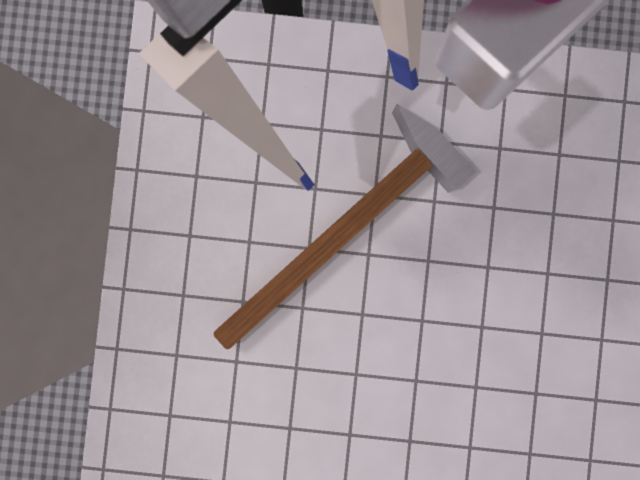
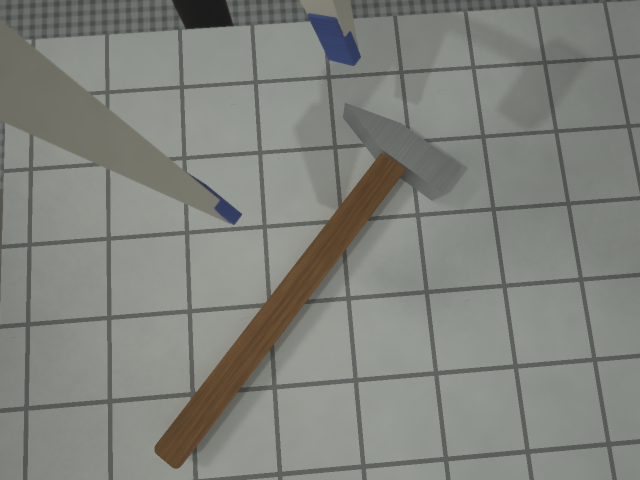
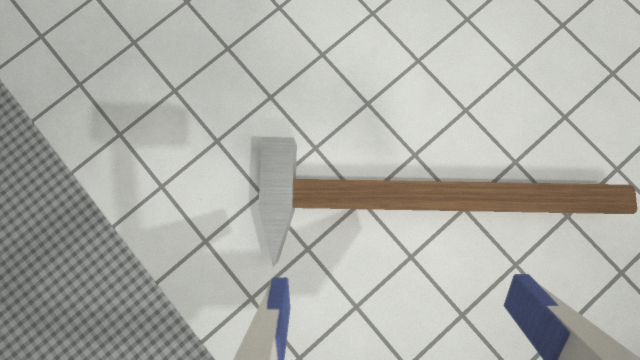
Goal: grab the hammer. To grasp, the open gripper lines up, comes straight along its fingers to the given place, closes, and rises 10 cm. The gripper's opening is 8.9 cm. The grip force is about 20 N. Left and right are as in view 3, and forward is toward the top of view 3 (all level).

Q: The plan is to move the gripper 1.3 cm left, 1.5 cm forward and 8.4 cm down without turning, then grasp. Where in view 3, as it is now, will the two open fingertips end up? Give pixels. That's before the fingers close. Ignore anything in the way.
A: [284, 237] and [409, 235]

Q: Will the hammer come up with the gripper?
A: No.

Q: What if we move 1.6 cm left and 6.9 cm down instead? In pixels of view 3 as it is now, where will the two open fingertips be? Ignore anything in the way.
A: [276, 262] and [412, 260]

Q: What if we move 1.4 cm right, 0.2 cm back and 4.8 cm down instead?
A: [323, 272] and [477, 270]

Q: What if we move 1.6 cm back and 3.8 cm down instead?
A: [297, 304] and [462, 302]
